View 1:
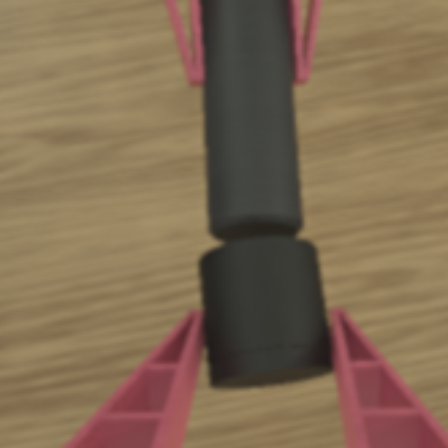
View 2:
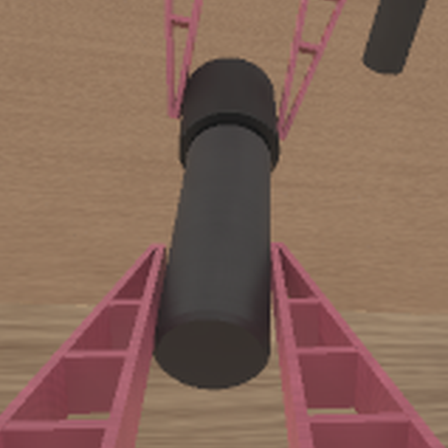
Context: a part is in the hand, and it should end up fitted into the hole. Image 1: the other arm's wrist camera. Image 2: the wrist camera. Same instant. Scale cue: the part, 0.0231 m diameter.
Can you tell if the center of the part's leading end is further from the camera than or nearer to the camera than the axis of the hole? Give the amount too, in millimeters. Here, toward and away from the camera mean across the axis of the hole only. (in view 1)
Nearer, 1.9 mm
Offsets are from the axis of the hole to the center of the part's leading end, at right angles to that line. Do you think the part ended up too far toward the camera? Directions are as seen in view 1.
Yes
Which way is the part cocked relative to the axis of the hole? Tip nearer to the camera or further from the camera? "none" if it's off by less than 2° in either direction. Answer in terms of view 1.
Further
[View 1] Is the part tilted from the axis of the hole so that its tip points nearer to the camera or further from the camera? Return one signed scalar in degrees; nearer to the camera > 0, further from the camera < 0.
-3
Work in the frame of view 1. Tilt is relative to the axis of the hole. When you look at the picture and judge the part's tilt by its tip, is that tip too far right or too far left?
The tip is too far left.
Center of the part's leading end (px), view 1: (256, 234)
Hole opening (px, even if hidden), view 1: (258, 256)
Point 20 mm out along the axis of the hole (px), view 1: (248, 180)
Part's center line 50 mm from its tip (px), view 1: (245, 48)
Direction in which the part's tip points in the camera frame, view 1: [0.07, 0.97, -0.22]
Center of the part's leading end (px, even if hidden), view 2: (229, 158)
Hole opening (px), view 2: (229, 153)
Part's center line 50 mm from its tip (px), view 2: (217, 285)
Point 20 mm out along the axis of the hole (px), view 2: (229, 199)
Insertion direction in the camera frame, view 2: [-0.04, -0.65, 0.76]
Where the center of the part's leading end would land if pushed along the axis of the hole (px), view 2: (229, 148)
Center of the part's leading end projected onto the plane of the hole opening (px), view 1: (258, 253)
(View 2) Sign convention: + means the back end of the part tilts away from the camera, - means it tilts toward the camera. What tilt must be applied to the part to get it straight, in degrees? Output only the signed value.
+4
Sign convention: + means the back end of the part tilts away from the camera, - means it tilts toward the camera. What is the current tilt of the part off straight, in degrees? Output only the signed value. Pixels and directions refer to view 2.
-4
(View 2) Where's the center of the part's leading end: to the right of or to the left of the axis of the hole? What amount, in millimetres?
0.0 mm
